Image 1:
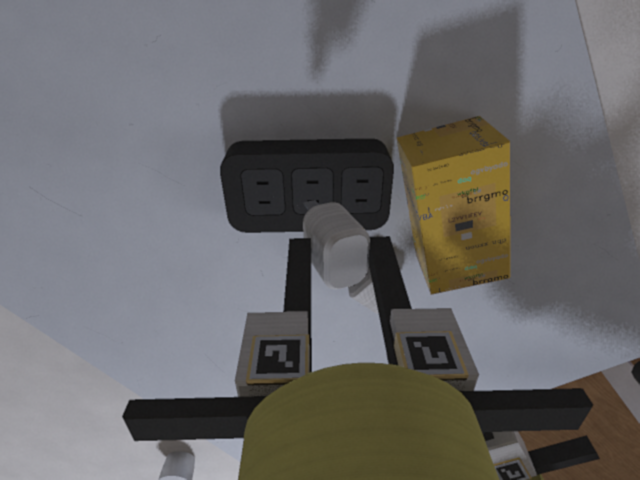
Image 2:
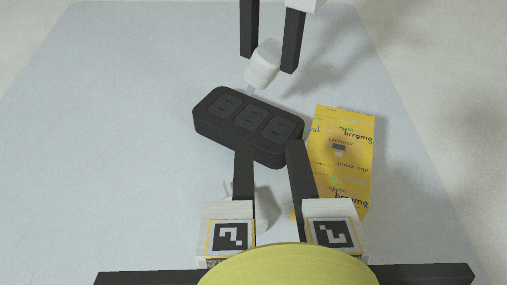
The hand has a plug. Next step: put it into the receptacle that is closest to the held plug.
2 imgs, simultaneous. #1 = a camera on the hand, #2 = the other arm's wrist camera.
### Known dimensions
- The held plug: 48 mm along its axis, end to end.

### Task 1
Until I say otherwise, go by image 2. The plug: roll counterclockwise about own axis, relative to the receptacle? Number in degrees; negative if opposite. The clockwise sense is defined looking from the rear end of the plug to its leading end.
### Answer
0

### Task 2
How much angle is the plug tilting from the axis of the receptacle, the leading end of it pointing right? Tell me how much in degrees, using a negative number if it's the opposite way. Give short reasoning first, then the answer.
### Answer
Leading end at (251, 90)
30 mm back along its center line: (264, 66)
If it were straight, that would be at (252, 60)
The difference has a component of 12.0 px right
At about 1.27 px/mm, that's 12.0 / 1.27 = 9.4 mm
Its rear end leans asin(9.4 / 30) = 18° that way, so its leading end points left
So: -18

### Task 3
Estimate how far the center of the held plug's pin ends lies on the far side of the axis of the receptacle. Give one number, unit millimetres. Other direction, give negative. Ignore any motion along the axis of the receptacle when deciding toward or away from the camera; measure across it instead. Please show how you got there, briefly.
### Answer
Image 2: leading end at (251, 90), receptacle at (251, 116)
Image 1: leading end at (309, 212), receptacle at (312, 191)
Let g be the gap along the axis, d the offset away from image 2's camera, and s the offset to the right in image 2
s ≈ -0.3 mm
In image 2 it looks 22.6 mm out along the axis: 0.71 g + 0.7 d = 22.6
In image 1 it looks 10.9 mm out along the axis: 0.45 g - 0.77 d - 0.46 s = 10.9
Solving: g = 28.9 mm, d = 2.9 mm
So: 2.9

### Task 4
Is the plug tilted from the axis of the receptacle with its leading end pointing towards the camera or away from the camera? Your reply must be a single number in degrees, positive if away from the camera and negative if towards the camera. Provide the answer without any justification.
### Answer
10
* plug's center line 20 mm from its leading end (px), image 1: (324, 231)
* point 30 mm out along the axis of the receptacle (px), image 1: (313, 217)
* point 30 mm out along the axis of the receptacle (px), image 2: (252, 91)
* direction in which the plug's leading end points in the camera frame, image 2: [-0.33, 0.48, 0.81]
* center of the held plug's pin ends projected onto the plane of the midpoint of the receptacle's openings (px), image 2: (251, 114)
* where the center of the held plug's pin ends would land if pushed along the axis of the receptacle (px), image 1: (309, 188)
